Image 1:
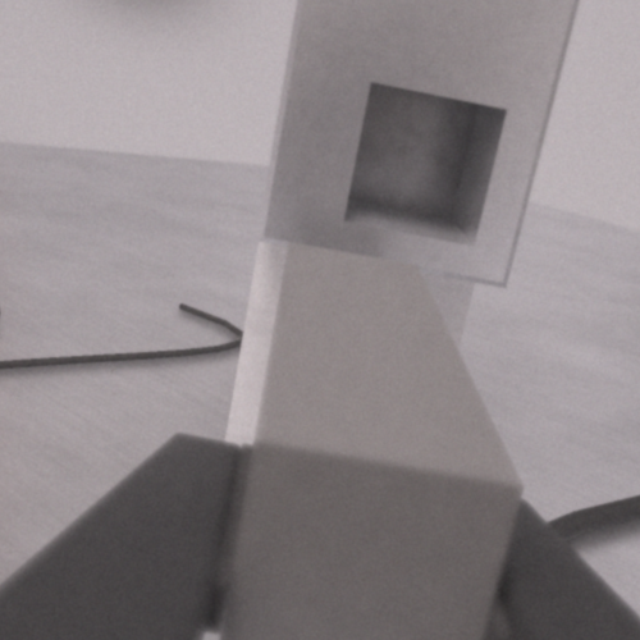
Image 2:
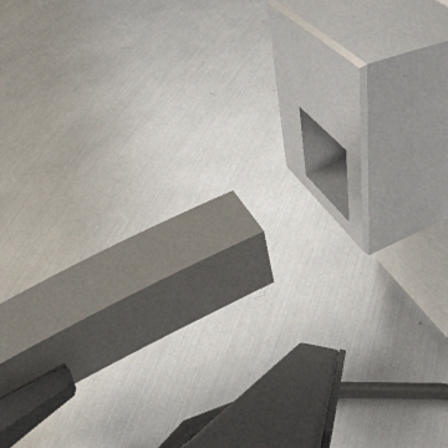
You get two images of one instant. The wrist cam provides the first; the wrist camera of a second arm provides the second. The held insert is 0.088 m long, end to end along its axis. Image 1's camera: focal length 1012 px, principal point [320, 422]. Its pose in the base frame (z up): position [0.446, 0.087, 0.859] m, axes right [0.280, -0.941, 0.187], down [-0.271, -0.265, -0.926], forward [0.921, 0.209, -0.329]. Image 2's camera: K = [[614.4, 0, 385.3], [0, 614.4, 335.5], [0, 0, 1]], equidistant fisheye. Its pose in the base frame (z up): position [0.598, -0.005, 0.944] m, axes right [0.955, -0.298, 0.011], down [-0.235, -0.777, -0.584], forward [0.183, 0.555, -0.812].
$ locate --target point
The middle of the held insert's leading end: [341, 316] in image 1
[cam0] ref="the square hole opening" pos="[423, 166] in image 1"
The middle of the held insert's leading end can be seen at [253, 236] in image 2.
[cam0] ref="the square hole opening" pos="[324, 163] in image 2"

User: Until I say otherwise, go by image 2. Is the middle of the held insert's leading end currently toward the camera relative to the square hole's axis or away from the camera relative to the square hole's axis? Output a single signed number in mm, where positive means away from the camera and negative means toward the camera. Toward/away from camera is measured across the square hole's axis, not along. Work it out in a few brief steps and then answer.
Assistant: Tip at [253, 236], square hole at [324, 163]
Gap along the axis ≈ 19.1 mm
Pushed straight in, it lands at [311, 210]
Its miss has a component of 29.1 px away from the camera
Scale that way ≈ 1.23 px/mm
Offset = 29.1 / 1.23 = 23.7 mm
=> +23.7
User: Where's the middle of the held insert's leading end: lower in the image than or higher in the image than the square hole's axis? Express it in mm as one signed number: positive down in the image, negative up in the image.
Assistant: +10.4
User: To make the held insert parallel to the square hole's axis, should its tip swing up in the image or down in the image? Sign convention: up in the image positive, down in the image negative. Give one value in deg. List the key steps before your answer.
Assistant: Tip at [253, 236]
50 mm back along its center line: [93, 314]
If it were straight, that would be at [93, 314]
The difference has a component of 0.0 px up in the image
At about 3.66 px/mm, that's 0.0 / 3.66 = 0.0 mm
Its tail end leans asin(0.0 / 50) = 0° that way
=> 0
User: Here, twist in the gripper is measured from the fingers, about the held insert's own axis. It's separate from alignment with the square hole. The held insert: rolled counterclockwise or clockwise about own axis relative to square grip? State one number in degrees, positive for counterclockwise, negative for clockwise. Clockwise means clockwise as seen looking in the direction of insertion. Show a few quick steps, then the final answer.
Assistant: Across its tip, its midline runs from [247, 209] to [258, 260]
Square in the fingers, that would run from [248, 210] to [258, 260]
So it's rolled about 1° counterclockwise
=> +1
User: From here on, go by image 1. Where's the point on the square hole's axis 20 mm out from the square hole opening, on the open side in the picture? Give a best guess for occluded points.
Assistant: [436, 179]
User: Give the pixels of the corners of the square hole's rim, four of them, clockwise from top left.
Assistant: [370, 81], [507, 109], [474, 246], [343, 221]
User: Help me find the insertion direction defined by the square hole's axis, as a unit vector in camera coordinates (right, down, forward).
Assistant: [0.00, -0.33, 0.94]
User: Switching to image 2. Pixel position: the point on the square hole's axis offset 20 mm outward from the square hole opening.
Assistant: [253, 193]
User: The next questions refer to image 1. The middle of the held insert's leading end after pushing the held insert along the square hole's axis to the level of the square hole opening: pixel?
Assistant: [338, 290]
